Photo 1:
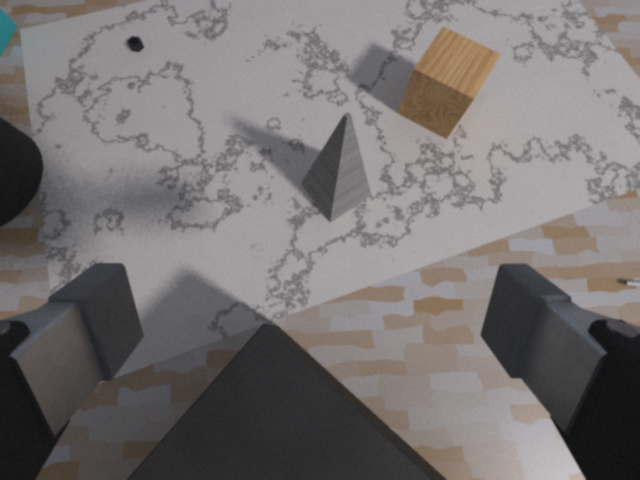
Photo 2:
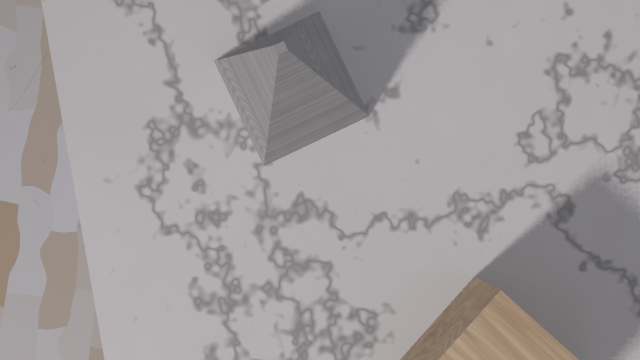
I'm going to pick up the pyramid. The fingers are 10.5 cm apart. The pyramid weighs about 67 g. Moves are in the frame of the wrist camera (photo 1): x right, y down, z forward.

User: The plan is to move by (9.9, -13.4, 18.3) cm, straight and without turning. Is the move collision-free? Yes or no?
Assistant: No

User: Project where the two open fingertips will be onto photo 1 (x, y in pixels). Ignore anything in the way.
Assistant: (370, 108) and (488, 109)

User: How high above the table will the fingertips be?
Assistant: 2.6 cm

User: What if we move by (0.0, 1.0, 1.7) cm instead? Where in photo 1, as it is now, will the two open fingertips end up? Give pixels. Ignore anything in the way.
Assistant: (163, 322) and (462, 321)
